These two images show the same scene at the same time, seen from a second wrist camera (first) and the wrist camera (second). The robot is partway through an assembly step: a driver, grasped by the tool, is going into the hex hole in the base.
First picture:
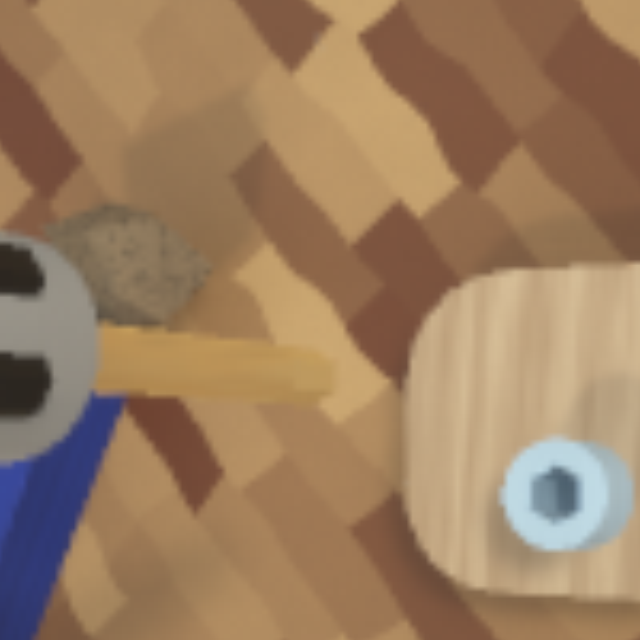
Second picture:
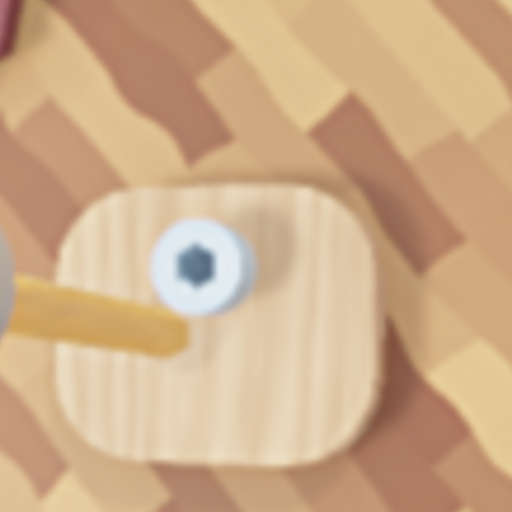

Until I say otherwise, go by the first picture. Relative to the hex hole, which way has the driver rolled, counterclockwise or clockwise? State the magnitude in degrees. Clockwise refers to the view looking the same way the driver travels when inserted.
Can't tell exactly from this view: probably between 21 degrees clockwise and 7 degrees counterclockwise. I'd look again from closer, or from another side.
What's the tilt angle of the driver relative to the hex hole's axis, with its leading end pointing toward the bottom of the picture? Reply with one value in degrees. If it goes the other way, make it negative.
-1
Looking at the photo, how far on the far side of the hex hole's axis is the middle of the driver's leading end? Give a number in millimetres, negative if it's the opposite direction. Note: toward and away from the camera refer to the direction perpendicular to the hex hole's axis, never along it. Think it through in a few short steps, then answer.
The first picture: leading end at [314, 377], hex hole at [554, 494]
The second picture: leading end at [170, 334], hex hole at [195, 266]
Let g be the gap along the axis, d the offset away from the first picture's camera, and s the offset downward in the first picture
s ≈ -9.9 mm
In the first picture it looks 23.7 mm out along the axis: 0.4 g + 0.92 d + 0.05 s = 23.7
In the second picture it looks 0.8 mm out along the axis: 0.31 g - 0.94 d + 0.16 s = 0.8
Solving: g = 37.7 mm, d = 9.9 mm
Answer: 9.9
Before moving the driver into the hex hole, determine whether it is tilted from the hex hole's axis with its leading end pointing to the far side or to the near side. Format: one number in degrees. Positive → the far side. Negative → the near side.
4
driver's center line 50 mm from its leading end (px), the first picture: [31, 351]
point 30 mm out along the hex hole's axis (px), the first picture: [431, 488]
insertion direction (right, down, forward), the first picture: [0.61, 0.01, 0.80]
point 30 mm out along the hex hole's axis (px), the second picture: [118, 245]
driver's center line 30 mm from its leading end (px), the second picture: [50, 312]
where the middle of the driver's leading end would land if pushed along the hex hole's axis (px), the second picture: [261, 347]
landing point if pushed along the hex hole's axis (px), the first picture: [480, 399]
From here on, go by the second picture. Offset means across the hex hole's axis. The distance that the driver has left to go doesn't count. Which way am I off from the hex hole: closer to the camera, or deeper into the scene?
Closer to the camera.
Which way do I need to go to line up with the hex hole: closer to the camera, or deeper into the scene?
Deeper into the scene.
